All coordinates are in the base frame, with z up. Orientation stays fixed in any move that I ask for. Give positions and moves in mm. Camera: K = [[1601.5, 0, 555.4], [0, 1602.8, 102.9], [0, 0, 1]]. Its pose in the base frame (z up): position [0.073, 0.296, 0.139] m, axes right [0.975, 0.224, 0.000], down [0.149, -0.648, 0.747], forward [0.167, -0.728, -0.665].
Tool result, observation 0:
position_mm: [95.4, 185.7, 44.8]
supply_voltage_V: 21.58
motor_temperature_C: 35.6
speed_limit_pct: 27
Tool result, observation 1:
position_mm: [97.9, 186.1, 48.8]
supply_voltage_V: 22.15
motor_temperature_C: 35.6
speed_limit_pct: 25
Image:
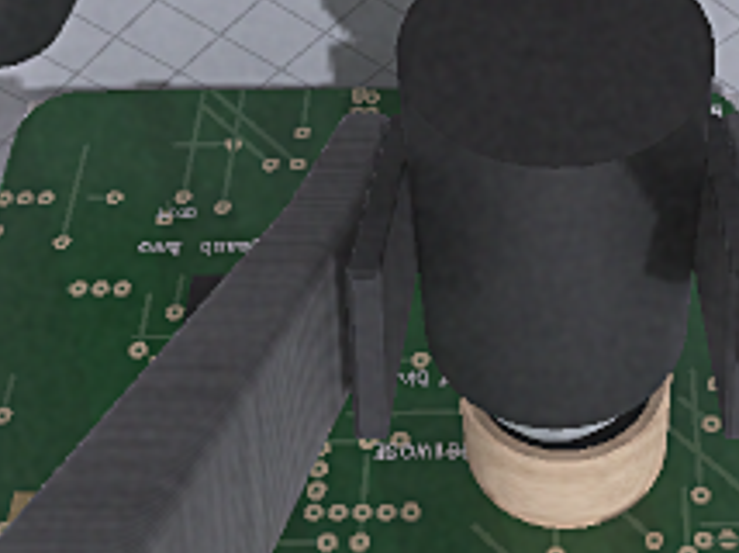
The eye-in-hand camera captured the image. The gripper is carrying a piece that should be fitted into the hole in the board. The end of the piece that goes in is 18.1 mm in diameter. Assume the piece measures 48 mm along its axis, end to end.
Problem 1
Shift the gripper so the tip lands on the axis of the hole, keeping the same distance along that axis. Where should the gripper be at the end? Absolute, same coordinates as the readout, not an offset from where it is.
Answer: [98.7, 186.3, 46.4]
